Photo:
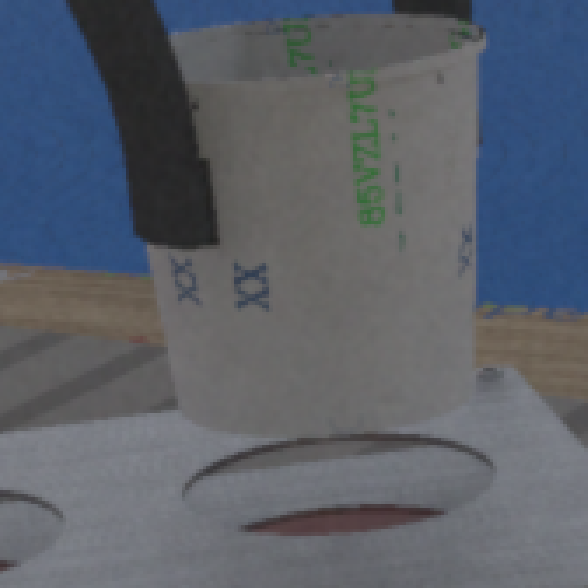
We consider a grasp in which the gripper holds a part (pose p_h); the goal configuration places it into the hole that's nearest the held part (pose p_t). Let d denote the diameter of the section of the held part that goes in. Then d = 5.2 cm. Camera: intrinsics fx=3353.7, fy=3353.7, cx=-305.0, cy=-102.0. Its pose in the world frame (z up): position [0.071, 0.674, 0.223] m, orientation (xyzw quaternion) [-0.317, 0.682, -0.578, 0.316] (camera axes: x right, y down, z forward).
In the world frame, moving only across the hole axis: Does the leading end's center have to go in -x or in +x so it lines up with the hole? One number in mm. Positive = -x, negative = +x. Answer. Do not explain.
2.4
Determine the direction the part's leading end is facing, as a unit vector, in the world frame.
[-0.05, -0.02, -1.00]
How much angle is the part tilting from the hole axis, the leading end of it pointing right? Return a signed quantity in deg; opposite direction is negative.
-1
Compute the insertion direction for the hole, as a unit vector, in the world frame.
[-0.04, -0.06, -1.00]
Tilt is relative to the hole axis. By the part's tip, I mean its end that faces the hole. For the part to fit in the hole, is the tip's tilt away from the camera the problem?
No
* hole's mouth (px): (337, 481)
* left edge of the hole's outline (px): (182, 494)
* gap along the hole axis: 14.8 mm
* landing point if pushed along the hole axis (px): (334, 476)
